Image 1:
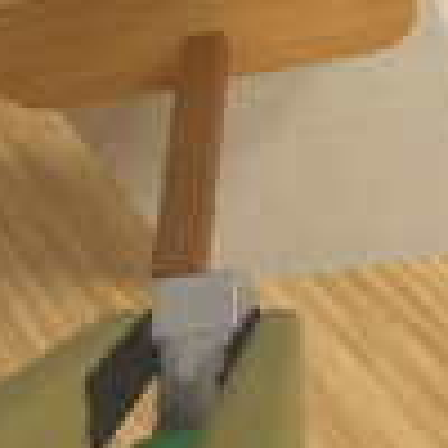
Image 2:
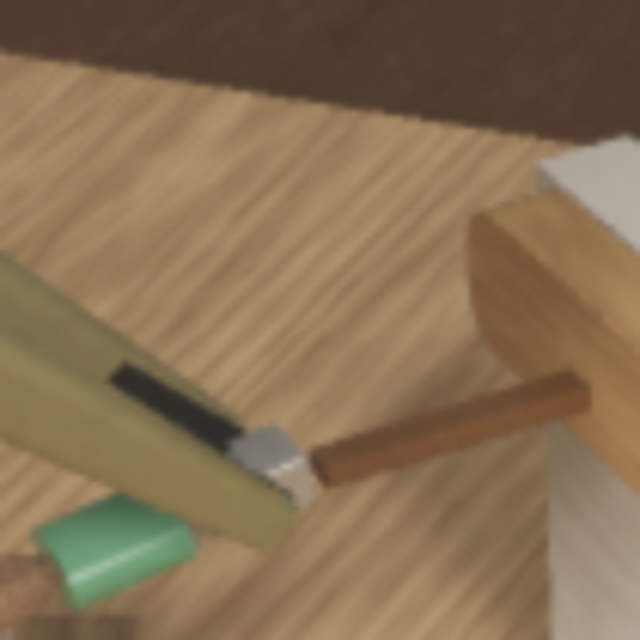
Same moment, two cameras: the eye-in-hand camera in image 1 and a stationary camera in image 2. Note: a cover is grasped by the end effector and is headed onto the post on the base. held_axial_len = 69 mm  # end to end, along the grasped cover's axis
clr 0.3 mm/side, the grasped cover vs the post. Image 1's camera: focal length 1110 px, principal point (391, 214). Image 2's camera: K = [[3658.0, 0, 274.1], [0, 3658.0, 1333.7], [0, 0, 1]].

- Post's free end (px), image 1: (178, 278)
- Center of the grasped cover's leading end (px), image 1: (206, 285)
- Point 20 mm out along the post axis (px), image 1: (165, 386)
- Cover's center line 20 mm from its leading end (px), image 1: (202, 409)
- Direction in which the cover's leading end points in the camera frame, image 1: [-0.04, -0.89, 0.45]
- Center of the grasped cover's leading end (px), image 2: (295, 462)
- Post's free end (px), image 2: (318, 469)
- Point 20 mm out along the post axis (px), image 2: (219, 499)
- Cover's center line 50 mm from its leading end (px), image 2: (47, 573)
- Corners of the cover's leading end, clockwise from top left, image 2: (274, 419), (306, 457), (317, 504), (285, 466)
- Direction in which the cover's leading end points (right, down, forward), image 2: [0.89, -0.43, 0.14]
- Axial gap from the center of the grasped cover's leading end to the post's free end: 8.1 mm
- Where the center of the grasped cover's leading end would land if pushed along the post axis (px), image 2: (336, 449)
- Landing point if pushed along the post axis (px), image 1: (211, 242)

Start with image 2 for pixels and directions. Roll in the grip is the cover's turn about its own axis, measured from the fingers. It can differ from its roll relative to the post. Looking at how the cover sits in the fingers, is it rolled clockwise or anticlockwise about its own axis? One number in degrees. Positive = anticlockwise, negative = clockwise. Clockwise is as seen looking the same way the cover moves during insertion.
+11.8

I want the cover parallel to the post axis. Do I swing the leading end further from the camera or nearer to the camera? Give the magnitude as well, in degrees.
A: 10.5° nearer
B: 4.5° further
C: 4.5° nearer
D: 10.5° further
B

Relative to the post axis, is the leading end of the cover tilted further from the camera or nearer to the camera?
Nearer

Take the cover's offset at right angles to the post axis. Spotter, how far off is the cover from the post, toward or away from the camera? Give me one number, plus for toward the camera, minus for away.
+12.8 mm

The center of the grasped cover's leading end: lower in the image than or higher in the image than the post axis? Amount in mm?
Higher, 2.4 mm

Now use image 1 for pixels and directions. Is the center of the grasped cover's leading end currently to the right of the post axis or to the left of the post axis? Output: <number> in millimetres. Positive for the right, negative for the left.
+4.6

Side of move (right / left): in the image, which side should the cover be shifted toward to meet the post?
Left
